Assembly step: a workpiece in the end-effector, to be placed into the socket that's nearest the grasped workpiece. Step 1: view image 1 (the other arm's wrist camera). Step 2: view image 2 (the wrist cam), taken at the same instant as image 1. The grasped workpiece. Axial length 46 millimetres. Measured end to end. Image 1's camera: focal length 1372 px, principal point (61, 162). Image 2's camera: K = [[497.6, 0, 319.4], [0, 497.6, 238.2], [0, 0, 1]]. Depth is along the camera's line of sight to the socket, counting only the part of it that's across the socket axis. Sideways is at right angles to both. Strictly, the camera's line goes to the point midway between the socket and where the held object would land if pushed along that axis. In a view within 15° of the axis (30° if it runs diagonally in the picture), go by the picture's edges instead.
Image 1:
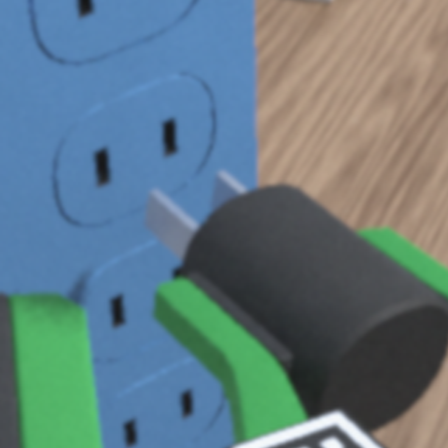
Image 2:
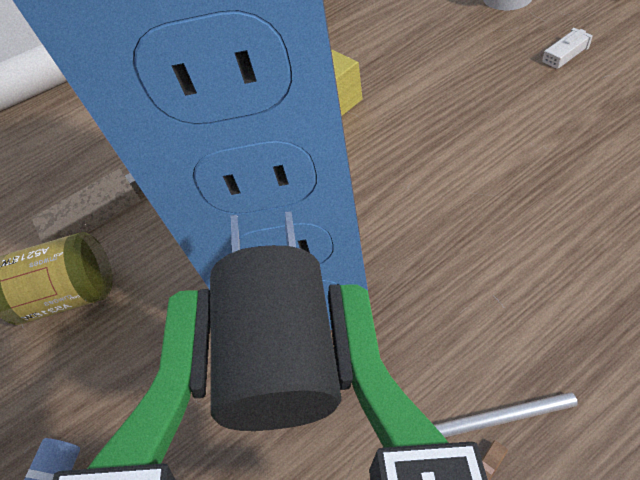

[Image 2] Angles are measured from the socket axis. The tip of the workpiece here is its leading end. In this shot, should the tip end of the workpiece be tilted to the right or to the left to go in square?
It should be tilted to the right.
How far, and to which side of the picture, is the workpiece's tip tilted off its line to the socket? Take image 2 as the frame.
2° to the left
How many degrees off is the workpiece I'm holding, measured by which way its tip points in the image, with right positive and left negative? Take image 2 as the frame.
-2°
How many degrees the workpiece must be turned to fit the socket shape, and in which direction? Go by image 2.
13° counterclockwise
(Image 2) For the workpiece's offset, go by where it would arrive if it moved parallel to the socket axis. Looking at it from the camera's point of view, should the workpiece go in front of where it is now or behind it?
front
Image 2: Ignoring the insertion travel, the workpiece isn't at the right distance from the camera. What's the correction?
Bring it closer to the camera.
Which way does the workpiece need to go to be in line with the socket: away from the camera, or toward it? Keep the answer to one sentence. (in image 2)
It needs to go toward the camera.
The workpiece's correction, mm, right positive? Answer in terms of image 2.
-0.9 mm
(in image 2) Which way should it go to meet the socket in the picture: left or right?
Left
